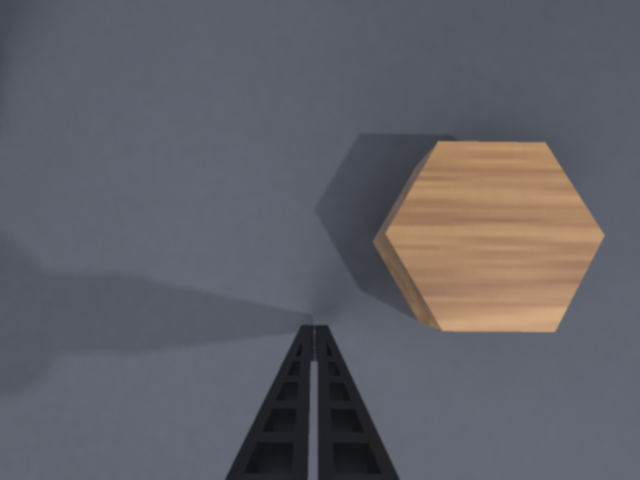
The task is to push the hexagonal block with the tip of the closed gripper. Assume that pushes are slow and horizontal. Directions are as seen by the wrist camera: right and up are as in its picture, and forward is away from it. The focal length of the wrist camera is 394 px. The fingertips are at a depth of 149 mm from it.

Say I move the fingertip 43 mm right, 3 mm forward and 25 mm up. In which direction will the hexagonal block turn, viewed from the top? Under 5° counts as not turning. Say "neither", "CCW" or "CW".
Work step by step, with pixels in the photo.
The push goes from [314, 331] to [425, 264].
In the photo, it goes mostly right.
The center of mass is at [477, 238]. Projected to the push's height, it's at [468, 241].
The push's line passes through the center of mass.
Pushing right, through the center of mass, slides it with almost no turn.
Answer: neither
